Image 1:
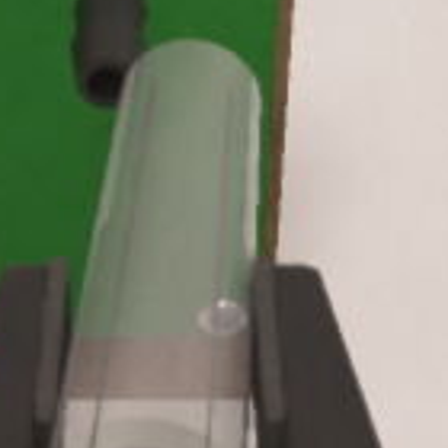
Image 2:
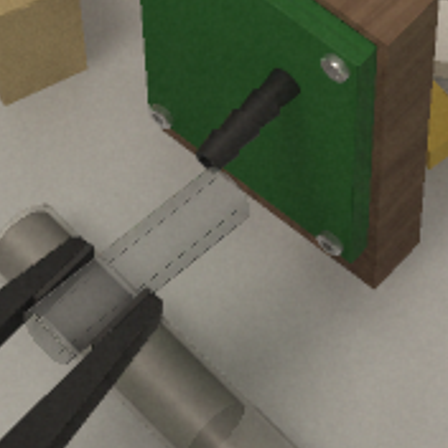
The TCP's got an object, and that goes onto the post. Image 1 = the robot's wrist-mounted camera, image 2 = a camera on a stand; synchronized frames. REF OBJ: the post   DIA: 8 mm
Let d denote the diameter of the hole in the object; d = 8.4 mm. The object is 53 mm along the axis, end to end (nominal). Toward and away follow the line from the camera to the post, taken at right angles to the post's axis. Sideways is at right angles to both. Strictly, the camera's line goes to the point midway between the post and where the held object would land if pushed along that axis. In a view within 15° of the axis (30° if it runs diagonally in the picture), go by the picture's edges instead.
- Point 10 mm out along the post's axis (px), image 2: (175, 193)

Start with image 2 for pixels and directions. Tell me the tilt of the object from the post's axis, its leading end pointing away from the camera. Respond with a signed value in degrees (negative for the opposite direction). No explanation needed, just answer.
4

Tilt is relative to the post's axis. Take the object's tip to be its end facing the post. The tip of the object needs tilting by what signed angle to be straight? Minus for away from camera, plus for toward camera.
+4°
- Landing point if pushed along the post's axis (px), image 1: (190, 84)
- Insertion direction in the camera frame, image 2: [0.63, -0.68, 0.37]
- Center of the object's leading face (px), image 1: (191, 99)
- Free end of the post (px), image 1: (106, 83)
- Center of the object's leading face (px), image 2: (228, 192)
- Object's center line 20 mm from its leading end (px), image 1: (177, 214)
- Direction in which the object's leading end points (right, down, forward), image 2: [0.68, -0.58, 0.44]
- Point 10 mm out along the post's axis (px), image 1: (103, 144)
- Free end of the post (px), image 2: (206, 162)

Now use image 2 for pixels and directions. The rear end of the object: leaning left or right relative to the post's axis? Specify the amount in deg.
6° left

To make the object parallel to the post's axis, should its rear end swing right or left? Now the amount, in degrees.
6° right
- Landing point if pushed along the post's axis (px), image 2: (236, 184)
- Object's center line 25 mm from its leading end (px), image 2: (144, 260)
